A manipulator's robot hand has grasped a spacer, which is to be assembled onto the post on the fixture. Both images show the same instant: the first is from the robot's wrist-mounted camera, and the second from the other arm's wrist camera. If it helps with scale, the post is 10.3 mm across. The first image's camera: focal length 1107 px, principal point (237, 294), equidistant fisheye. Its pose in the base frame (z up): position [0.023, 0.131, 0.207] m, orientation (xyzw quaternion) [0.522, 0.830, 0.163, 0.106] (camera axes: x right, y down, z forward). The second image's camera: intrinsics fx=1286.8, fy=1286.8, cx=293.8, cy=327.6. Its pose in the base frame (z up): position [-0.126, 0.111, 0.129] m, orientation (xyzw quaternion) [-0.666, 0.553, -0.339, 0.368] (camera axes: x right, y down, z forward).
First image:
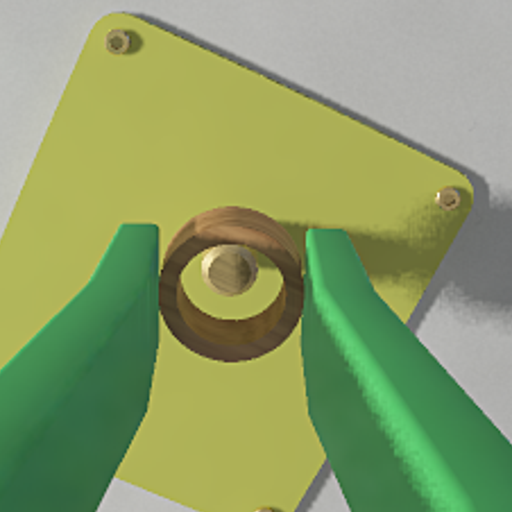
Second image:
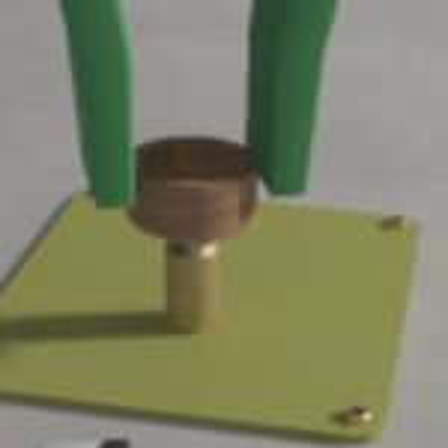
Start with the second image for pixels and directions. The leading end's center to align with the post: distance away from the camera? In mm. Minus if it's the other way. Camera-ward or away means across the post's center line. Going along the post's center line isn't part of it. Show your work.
The second image: leading end at (192, 214), post at (191, 240)
The first image: leading end at (232, 272), post at (229, 272)
Let g be the gap along the axis, d the offset away from the second image's camera, and s the offset to the right in the second image
s ≈ 0.1 mm
In the second image it looks 4.9 mm out along the axis: 0.9 g + 0.44 d = 4.9
In the first image it looks -0.1 mm out along the axis: 0.36 g + 0.92 d - 0.17 s = -0.1
Solving: g = 6.8 mm, d = -2.7 mm
Answer: 2.7
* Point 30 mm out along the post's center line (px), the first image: (227, 342)
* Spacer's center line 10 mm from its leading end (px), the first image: (231, 294)
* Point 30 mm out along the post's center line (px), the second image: (192, 89)
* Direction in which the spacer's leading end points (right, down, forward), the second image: [-0.05, 0.87, 0.50]
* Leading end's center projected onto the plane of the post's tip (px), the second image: (191, 247)
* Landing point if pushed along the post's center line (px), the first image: (232, 258)
